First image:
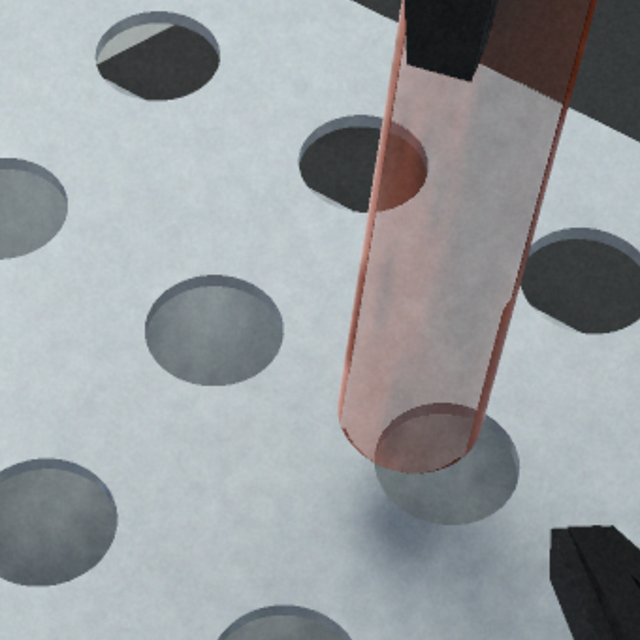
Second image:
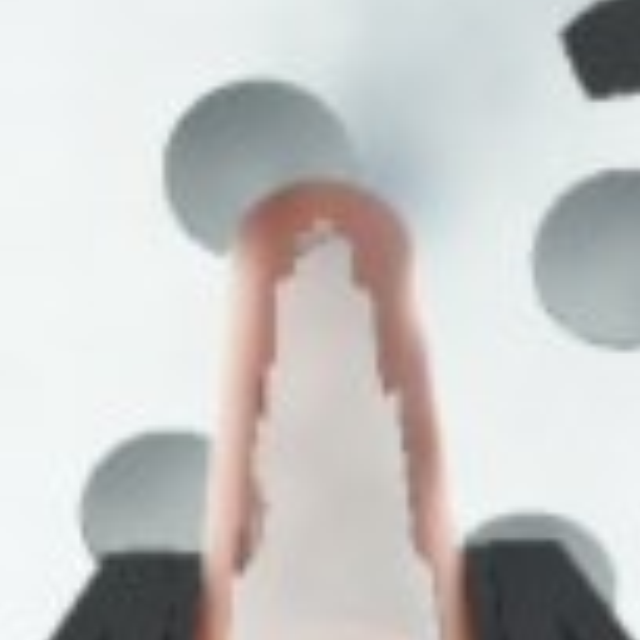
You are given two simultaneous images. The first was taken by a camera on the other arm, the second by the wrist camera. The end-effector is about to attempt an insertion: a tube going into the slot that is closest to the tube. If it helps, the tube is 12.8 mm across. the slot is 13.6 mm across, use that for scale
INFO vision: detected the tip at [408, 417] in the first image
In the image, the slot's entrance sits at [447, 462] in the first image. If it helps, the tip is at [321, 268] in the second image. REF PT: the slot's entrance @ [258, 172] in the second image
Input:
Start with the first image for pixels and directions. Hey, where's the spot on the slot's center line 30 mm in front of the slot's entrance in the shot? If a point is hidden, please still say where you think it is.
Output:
[480, 260]

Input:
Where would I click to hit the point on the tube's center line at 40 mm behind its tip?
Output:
[474, 109]

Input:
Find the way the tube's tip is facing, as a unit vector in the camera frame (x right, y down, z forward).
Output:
[-0.07, 0.59, 0.81]

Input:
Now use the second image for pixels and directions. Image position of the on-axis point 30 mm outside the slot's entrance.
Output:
[253, 311]

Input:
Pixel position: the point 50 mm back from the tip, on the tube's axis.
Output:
[330, 529]

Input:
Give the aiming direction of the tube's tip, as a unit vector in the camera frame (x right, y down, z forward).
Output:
[-0.03, -0.25, 0.97]

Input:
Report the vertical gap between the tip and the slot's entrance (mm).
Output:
12 mm

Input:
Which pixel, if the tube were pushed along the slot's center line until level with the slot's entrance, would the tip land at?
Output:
[320, 217]

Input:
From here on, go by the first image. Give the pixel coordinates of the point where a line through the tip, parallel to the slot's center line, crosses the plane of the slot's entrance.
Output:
[399, 488]

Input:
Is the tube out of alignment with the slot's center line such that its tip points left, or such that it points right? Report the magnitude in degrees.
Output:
Left, 3°

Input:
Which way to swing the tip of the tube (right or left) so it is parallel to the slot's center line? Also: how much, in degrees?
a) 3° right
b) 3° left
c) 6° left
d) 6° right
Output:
a

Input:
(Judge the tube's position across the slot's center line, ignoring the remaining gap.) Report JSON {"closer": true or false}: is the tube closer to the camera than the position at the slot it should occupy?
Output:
{"closer": true}

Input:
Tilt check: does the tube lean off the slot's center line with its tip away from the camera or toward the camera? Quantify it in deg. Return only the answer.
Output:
Away, 1°
